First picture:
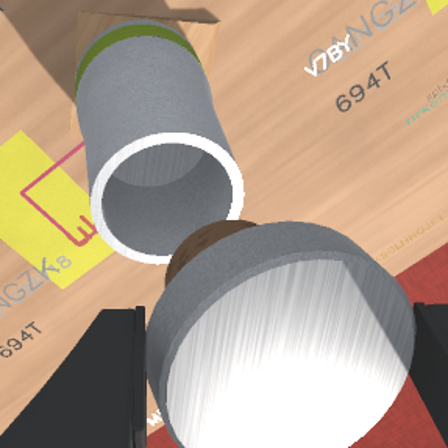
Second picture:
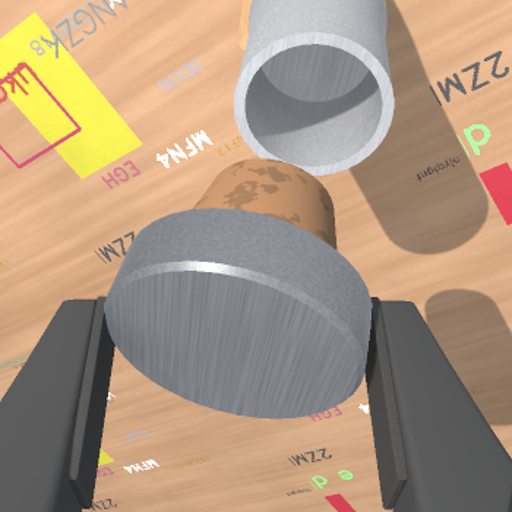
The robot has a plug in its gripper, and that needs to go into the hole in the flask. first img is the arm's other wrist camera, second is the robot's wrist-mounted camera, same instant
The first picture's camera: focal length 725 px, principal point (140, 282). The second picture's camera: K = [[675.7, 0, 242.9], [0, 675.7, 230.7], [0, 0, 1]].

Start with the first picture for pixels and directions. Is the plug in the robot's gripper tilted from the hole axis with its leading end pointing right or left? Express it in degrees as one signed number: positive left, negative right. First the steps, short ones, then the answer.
Leading end at (224, 275)
30 mm back along its center line: (280, 357)
If it were straight, that would be at (257, 381)
The difference has a component of 28.1 px right
At about 5.82 px/mm, that's 28.1 / 5.82 = 4.8 mm
Its tail end leans asin(4.8 / 30) = 9° that way, so its leading end points left
So: 9
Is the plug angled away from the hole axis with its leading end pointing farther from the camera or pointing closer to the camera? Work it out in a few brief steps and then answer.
Leading end at (224, 275)
30 mm back along its center line: (280, 357)
If it were straight, that would be at (257, 381)
The difference has a component of 14.5 px closer to the camera
At about 3.92 px/mm, that's 14.5 / 3.92 = 3.7 mm
Its tail end leans asin(3.7 / 30) = 7° that way, so its leading end points farther from the camera
So: Farther
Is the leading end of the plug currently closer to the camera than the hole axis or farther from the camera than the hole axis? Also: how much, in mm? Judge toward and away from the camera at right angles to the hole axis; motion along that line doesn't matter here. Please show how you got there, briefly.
The first picture: leading end at (224, 275), hole at (167, 202)
The second picture: leading end at (271, 206), hole at (312, 109)
Let g be the gap along the axis, d the offset away from the first picture's camera, and s the offset to the right in the first picture
s ≈ 7.9 mm
In the first picture it looks 17.5 mm out along the axis: 0.55 g + 0.83 d - 0.03 s = 17.5
In the second picture it looks 19.7 mm out along the axis: 0.48 g - 0.86 d + 0.19 s = 19.7
Solving: g = 34.8 mm, d = -1.7 mm
So: 1.7 mm closer
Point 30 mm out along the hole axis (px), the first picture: (185, 277)
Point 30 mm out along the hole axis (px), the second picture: (309, 180)
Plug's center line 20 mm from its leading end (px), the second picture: (249, 282)
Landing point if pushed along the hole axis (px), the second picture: (281, 120)
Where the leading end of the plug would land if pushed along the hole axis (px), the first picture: (197, 187)
